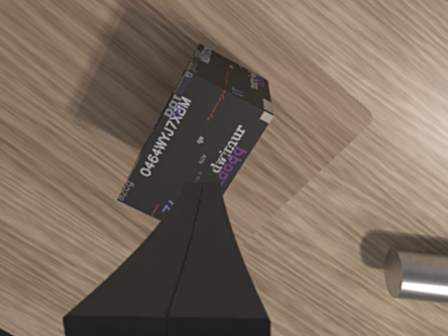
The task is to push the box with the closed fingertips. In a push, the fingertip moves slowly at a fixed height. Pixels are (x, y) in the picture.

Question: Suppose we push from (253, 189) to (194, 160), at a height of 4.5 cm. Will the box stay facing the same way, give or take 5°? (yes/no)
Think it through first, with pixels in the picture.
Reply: In the picture, it goes mostly left.
The center of mass is at (197, 135). Projected to the push's height, it's at (196, 141).
The push's line passes below the center of mass.
Pushing left, below the center of mass, turns it clockwise.
Answer: no
